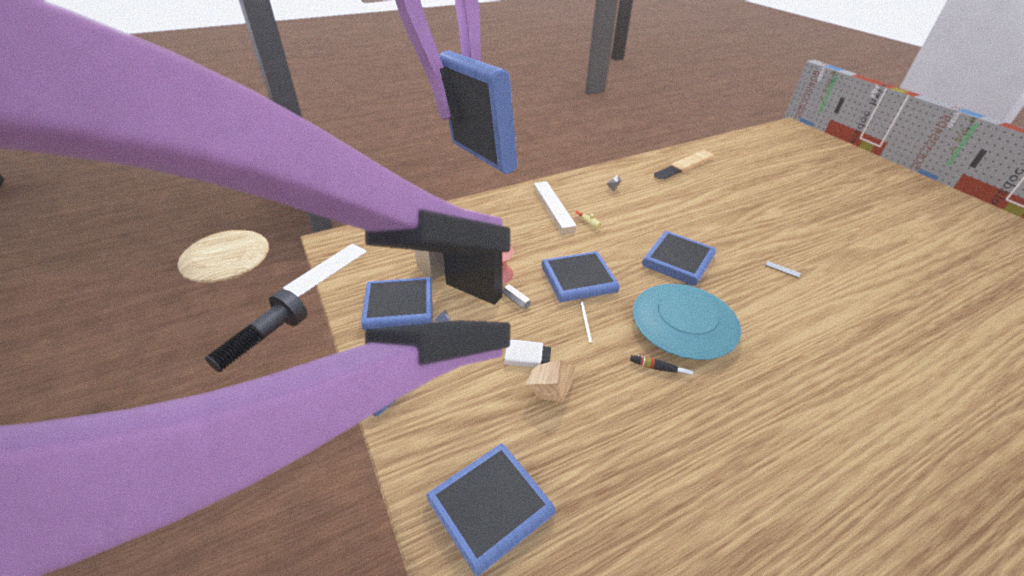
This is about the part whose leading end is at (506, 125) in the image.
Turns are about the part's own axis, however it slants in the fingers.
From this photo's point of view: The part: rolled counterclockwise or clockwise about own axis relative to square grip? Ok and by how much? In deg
4.4 degrees counterclockwise
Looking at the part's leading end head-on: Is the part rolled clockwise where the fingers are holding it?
No
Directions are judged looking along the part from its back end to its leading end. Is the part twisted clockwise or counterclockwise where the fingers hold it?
Clockwise
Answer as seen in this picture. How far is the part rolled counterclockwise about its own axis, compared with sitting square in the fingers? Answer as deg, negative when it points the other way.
4.4
